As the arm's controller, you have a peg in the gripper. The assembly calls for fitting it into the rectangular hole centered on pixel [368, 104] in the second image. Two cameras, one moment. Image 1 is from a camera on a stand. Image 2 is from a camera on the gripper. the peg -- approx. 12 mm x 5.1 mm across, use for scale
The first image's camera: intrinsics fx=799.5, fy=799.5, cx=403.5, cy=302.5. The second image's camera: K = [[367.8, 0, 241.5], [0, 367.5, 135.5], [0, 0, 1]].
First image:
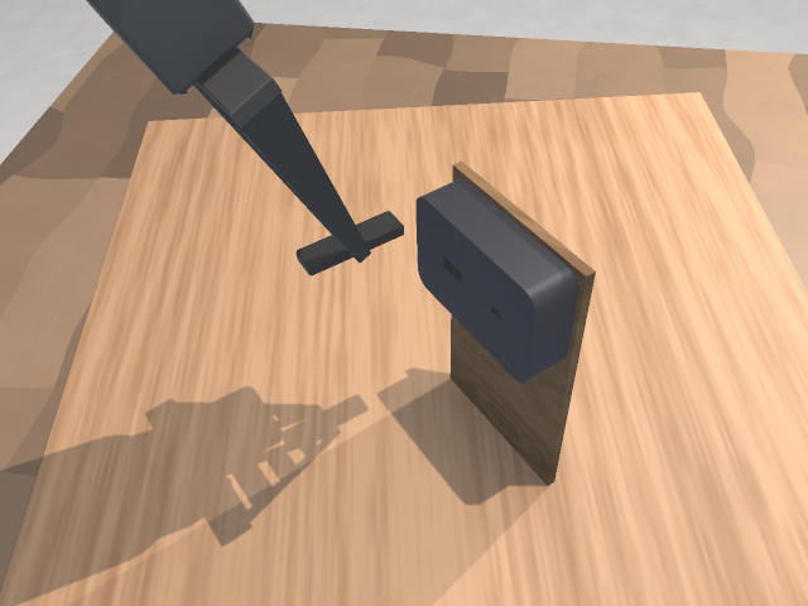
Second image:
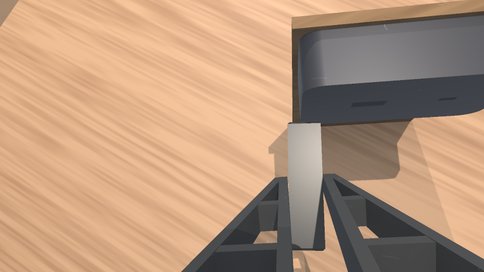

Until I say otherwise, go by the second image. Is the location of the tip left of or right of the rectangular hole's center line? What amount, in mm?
left, 25 mm
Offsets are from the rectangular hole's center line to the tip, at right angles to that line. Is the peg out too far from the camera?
No
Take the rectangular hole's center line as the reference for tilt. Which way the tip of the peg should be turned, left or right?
It should be turned to the left.
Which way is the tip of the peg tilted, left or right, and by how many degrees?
Right, 2 degrees
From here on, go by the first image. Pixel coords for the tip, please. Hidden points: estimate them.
x=397, y=221
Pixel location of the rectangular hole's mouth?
x=452, y=270
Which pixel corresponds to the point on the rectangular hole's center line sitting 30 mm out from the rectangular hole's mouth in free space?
x=392, y=300
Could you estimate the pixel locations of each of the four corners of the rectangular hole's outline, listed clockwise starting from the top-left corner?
x=443, y=256, x=461, y=273, x=461, y=284, x=443, y=266
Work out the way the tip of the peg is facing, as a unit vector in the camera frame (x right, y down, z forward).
[0.85, -0.41, 0.33]
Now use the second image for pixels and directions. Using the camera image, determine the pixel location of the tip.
x=303, y=122
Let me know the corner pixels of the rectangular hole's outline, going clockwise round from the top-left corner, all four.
x=353, y=102, x=387, y=100, x=383, y=105, x=350, y=107
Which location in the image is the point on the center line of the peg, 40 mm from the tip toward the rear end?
x=306, y=233
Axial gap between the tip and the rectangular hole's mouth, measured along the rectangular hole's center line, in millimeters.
9 mm
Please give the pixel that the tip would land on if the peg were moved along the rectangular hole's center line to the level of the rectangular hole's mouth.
x=302, y=98
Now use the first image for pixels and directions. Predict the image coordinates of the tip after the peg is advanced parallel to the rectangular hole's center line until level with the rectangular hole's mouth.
x=416, y=213
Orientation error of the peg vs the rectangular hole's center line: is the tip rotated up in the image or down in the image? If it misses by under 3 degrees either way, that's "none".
none
